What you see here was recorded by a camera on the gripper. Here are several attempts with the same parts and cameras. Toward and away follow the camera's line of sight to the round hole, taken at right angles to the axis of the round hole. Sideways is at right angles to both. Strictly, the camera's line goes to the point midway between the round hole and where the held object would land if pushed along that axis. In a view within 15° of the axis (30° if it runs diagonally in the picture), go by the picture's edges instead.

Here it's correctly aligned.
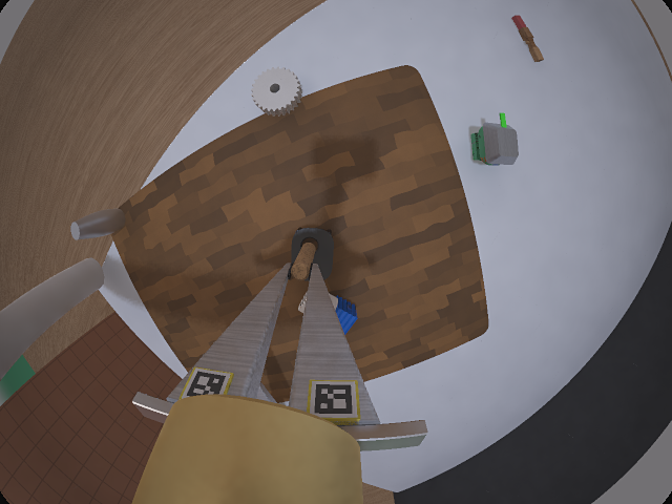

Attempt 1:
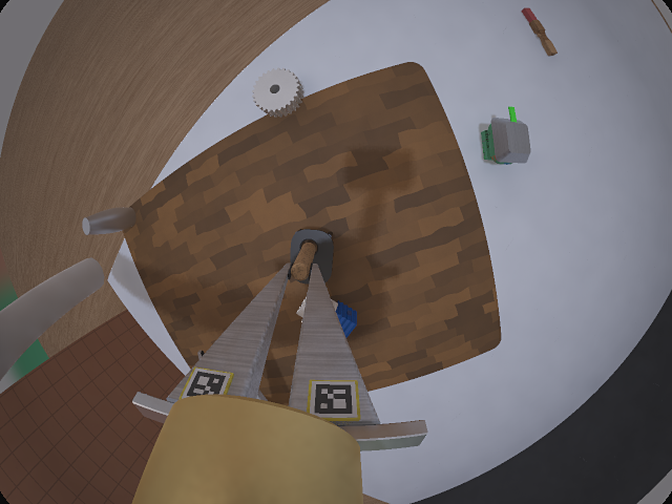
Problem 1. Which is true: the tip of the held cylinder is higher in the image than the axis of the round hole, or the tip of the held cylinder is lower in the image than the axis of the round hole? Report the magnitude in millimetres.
0.1 mm higher

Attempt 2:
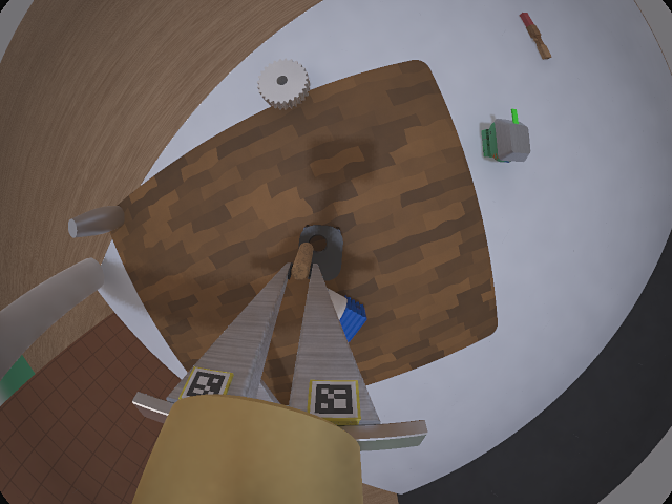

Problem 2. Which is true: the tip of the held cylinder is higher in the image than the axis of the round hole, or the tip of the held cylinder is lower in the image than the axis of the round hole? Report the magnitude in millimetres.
4.0 mm lower
